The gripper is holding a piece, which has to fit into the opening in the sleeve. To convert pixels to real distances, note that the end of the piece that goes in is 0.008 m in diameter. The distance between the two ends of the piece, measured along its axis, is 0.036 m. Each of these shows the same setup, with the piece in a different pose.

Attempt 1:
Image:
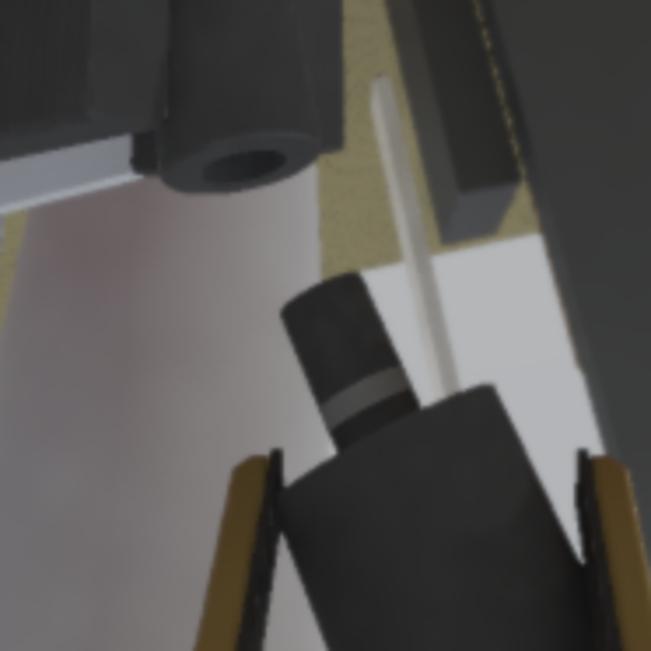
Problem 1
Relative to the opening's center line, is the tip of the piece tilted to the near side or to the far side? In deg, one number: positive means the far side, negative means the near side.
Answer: 1

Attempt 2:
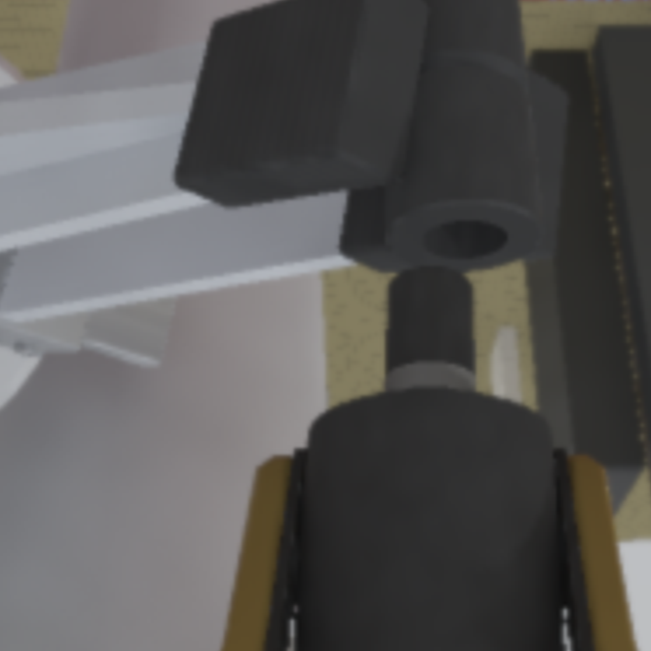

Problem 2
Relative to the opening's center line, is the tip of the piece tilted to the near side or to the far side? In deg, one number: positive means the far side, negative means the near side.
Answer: 3
